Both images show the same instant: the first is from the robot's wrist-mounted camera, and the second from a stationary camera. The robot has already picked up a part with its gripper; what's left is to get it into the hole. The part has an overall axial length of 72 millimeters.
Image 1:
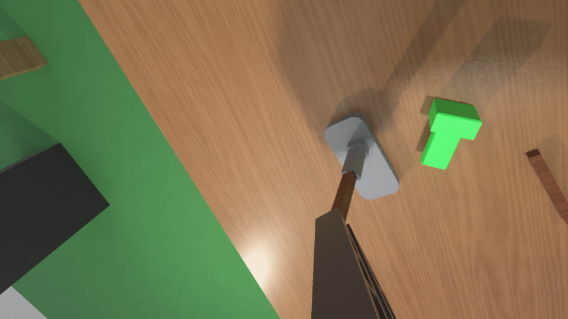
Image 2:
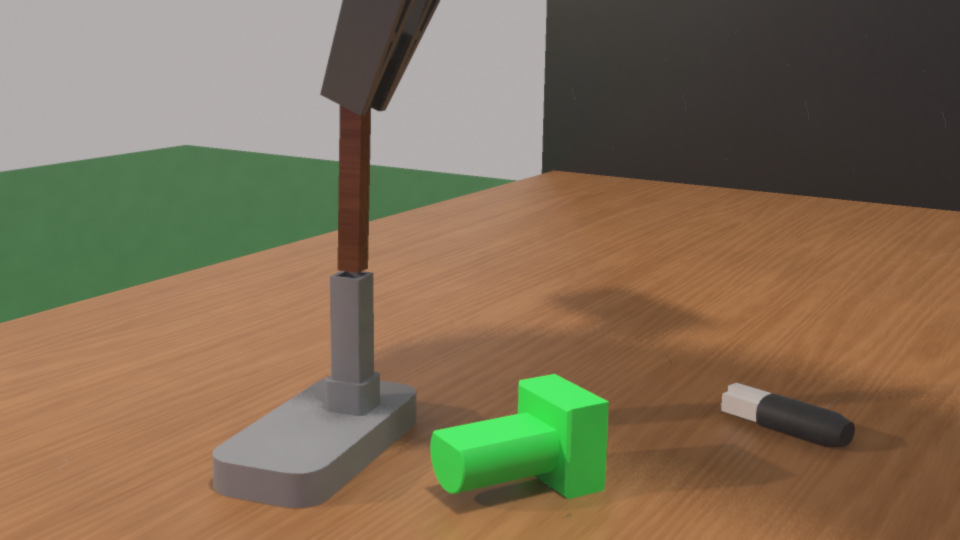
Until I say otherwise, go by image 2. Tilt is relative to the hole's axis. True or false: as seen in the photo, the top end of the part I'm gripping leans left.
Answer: False
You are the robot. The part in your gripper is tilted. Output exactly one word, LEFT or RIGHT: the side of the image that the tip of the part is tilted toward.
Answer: LEFT
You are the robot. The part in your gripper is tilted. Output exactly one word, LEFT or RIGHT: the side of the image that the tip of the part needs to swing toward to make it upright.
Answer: RIGHT
